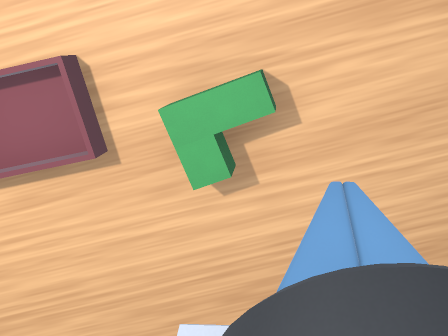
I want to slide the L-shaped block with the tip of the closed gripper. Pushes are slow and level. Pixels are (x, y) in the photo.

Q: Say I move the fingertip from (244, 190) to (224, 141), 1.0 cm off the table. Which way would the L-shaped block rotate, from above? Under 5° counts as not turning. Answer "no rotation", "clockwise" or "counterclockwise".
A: no rotation
